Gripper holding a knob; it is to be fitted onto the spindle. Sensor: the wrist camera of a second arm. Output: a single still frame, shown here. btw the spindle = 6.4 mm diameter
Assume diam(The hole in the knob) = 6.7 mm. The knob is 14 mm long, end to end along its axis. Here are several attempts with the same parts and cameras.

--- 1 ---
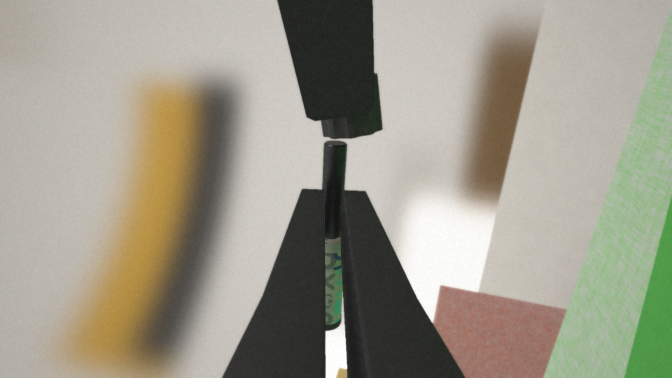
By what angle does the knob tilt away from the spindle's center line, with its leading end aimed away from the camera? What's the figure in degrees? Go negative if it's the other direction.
0.7
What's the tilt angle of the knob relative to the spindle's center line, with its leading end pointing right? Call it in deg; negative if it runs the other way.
10.8
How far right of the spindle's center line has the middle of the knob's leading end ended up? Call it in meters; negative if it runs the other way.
0.004

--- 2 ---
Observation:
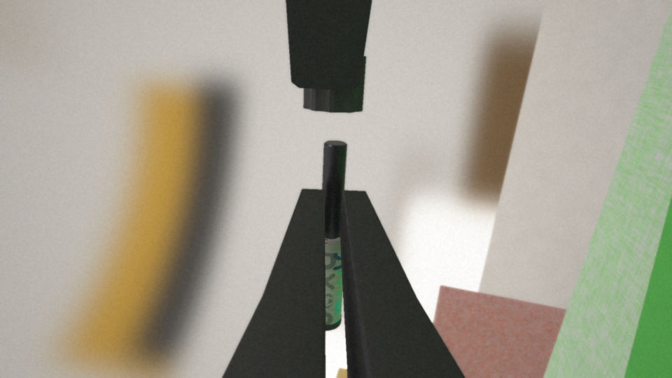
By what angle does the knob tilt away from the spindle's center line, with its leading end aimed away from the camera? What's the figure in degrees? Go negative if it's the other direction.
-2.0
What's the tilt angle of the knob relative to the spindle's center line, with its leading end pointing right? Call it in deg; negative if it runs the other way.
0.2
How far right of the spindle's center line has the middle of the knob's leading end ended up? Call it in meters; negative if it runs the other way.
-0.001

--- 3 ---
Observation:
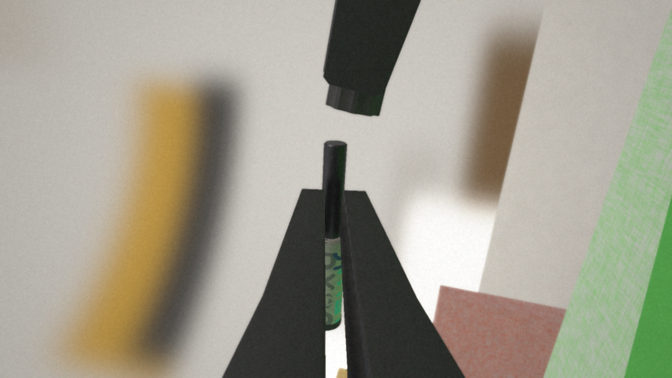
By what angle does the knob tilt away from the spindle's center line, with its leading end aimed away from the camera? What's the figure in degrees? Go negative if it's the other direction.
0.1
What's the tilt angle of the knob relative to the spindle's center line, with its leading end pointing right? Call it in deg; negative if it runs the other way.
-8.4
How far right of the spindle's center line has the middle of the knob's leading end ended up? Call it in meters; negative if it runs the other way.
0.004

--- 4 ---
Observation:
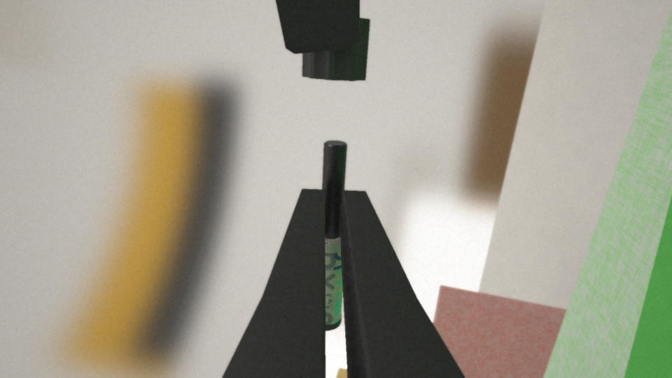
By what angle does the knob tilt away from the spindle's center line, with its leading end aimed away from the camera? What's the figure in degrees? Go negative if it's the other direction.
0.0
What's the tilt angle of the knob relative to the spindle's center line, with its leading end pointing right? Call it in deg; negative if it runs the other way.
0.0
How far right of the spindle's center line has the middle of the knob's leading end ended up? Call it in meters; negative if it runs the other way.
-0.001

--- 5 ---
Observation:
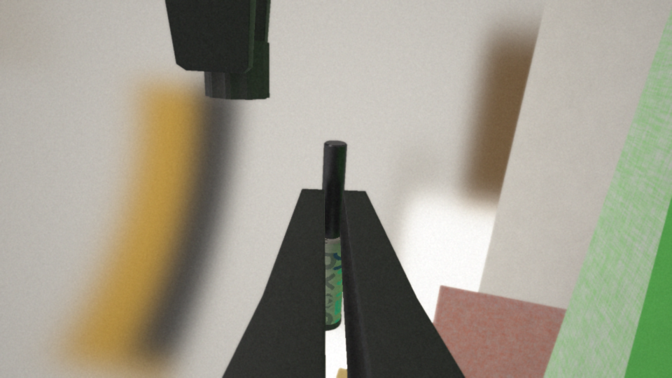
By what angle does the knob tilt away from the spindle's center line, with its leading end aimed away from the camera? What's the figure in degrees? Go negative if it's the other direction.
-2.3
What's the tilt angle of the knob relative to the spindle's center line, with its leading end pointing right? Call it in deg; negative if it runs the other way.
-0.3
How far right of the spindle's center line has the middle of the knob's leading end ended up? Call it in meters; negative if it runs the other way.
-0.026

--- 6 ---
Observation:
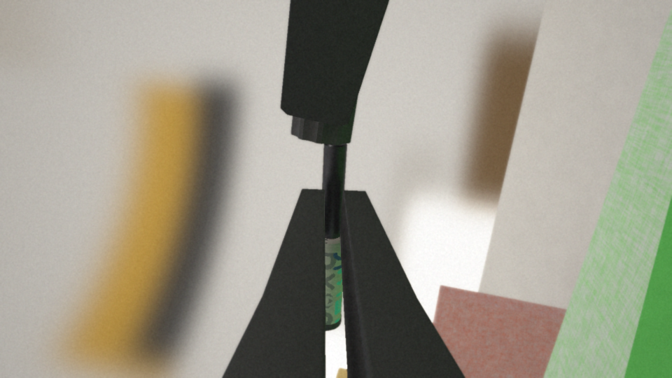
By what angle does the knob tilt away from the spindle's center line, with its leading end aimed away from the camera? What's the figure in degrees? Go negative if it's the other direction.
-0.2
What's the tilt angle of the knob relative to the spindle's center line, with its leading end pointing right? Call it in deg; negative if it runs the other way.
-5.3
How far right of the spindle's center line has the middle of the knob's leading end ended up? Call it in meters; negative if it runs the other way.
-0.004
